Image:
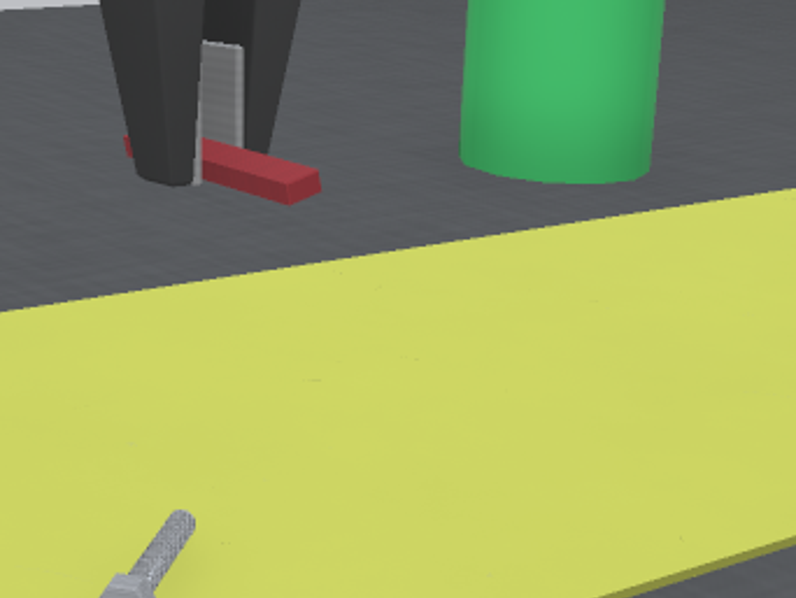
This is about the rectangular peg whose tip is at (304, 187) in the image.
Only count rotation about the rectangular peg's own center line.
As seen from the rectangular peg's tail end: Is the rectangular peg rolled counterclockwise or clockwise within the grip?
Clockwise
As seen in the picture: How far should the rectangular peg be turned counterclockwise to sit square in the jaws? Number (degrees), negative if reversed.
-14.4
